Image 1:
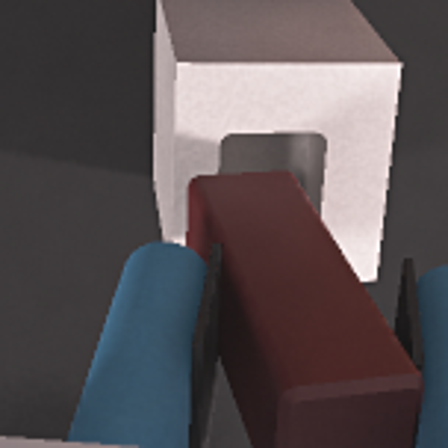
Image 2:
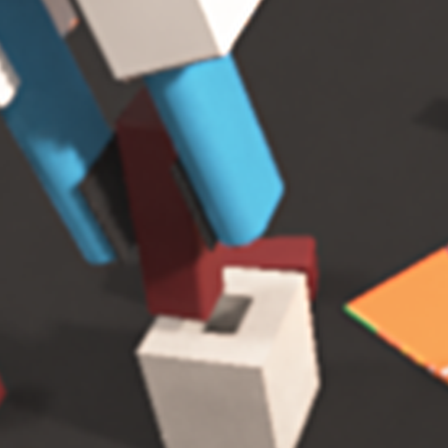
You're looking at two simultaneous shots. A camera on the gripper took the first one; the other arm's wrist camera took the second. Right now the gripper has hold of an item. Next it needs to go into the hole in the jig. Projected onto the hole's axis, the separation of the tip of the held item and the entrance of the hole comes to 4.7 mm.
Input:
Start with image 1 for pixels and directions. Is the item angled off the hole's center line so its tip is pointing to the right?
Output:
no

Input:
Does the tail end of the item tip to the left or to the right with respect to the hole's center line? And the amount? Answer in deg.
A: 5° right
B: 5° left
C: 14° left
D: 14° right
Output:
A

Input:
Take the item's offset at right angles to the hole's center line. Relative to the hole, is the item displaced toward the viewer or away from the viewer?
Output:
Away from the viewer

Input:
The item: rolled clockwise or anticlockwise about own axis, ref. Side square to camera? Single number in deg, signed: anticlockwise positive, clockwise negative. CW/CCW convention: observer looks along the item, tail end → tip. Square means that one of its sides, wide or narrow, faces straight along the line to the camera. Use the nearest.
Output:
-25
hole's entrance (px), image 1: (271,182)
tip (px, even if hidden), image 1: (238,219)
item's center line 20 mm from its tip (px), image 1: (278,299)
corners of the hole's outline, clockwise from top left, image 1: (220,133), (328,132), (319,228), (216,231)
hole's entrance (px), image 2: (216,312)
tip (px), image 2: (187,302)
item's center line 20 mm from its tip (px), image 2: (177,225)
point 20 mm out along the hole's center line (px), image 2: (200,238)
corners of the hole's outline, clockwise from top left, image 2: (198,290), (255,296), (235,336), (176,329)
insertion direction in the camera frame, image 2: [0.12, 0.70, 0.71]
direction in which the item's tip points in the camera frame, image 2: [0.04, 0.69, 0.72]
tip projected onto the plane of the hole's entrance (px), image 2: (191,318)
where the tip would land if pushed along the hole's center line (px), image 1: (233,202)

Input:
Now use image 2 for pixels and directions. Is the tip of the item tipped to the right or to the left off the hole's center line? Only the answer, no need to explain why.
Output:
left

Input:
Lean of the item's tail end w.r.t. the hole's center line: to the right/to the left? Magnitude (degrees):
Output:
4° right

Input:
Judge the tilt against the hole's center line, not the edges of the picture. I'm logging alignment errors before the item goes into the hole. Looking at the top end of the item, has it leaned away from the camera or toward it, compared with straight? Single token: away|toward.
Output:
toward

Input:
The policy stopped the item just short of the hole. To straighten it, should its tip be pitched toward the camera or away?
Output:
Its tip should be pitched toward the camera.
